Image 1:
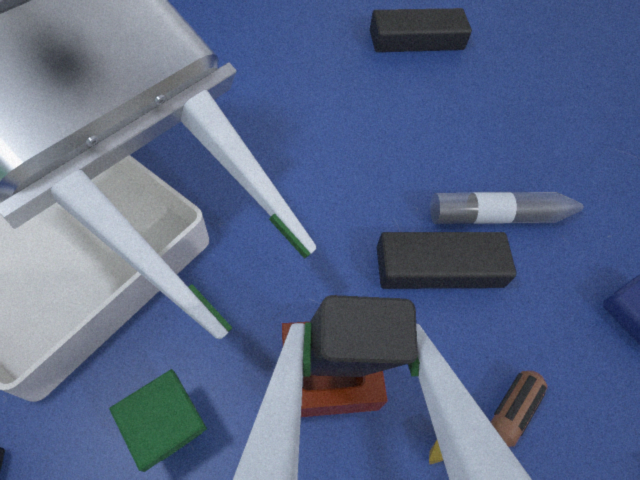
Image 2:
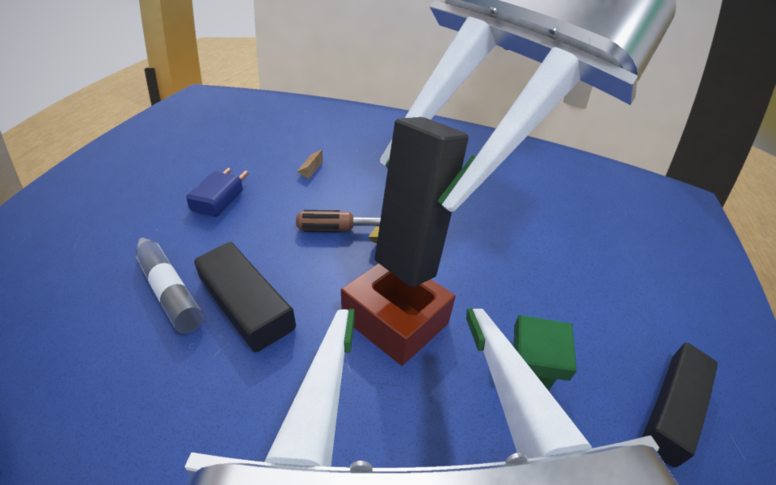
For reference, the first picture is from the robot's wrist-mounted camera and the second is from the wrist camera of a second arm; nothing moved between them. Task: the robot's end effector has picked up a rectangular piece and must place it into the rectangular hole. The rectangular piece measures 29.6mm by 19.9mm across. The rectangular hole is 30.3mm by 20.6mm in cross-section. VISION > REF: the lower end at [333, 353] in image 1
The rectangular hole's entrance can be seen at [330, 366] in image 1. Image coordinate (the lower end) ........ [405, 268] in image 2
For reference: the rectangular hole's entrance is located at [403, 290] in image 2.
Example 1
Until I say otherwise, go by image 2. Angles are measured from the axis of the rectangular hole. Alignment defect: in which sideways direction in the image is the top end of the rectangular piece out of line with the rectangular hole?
Right

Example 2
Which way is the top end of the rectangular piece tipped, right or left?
It's tipped right.
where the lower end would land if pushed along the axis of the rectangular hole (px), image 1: [330, 363]
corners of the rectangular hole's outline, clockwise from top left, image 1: [297, 347], [358, 343], [364, 385], [300, 390]
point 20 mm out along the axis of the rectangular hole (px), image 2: [406, 264]

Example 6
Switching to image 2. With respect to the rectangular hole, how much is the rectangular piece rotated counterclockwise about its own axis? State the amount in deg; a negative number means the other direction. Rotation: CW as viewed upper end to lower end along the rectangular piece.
-5.5

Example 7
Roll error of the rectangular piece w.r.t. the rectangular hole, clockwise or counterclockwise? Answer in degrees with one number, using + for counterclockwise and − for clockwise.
-5.5

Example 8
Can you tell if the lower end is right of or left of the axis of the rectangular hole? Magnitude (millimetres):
left, 0.7 mm
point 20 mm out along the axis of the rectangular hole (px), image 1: [334, 354]
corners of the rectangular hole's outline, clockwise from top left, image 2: [370, 285], [395, 267], [437, 295], [412, 316]

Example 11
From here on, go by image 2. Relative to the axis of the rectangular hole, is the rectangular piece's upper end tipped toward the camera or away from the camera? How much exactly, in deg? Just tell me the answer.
away, 9.9°
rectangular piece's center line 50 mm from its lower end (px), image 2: [422, 177]
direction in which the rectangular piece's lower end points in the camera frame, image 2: [-0.13, 0.85, 0.50]
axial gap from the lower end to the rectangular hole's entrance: 17.8 mm
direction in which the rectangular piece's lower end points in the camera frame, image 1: [-0.12, 0.33, 0.94]
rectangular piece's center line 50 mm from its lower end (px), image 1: [354, 338]
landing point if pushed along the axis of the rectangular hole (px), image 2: [402, 291]

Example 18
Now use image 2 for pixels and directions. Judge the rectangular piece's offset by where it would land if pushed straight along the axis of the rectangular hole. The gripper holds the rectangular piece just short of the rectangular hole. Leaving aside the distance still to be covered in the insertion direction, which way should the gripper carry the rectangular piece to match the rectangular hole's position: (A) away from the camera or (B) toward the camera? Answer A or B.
A

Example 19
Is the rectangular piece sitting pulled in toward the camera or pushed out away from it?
Pulled in toward the camera, 0.9 mm.
